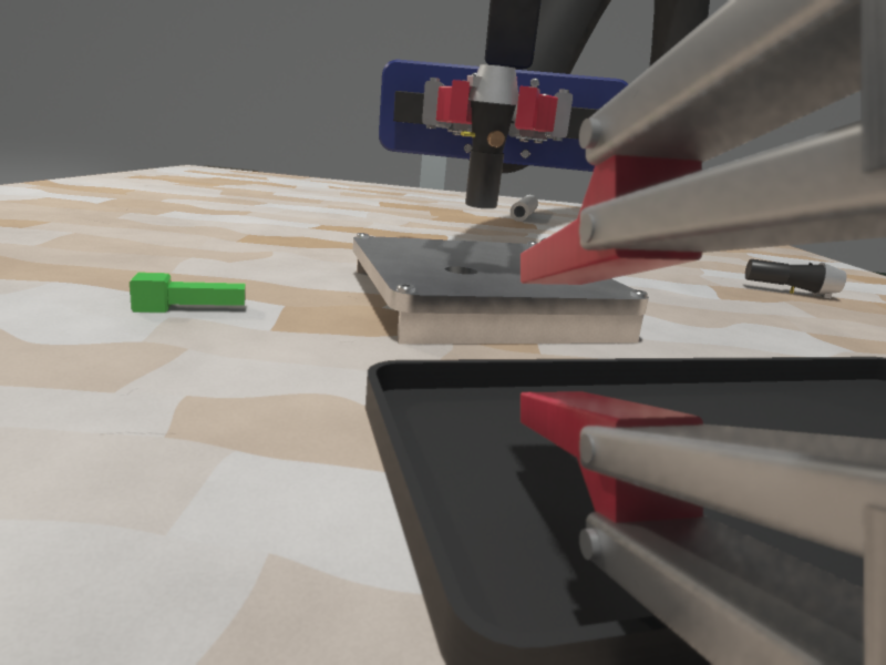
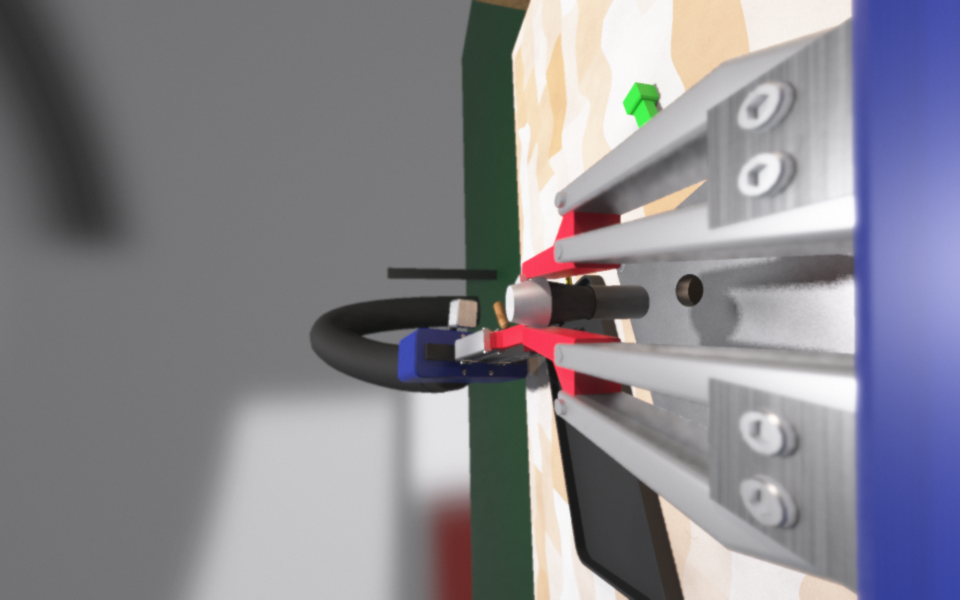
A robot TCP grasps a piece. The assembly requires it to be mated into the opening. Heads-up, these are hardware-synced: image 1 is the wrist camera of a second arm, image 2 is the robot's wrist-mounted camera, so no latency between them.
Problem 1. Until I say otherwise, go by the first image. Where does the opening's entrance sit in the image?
[461, 270]

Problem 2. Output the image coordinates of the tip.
[481, 205]

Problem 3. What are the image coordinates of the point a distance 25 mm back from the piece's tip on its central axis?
[488, 146]

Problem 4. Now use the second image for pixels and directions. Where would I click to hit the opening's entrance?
[688, 290]

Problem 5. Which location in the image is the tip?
[639, 302]

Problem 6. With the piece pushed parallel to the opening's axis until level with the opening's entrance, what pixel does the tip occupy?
[696, 302]

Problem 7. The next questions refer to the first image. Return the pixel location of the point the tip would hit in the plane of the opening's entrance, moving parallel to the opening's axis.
[473, 270]

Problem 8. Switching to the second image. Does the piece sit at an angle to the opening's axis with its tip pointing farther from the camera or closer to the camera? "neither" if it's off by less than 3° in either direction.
closer

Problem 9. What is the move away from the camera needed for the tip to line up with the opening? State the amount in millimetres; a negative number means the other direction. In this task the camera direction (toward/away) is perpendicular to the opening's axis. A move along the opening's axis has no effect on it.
4

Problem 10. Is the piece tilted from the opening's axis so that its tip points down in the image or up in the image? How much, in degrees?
1° up
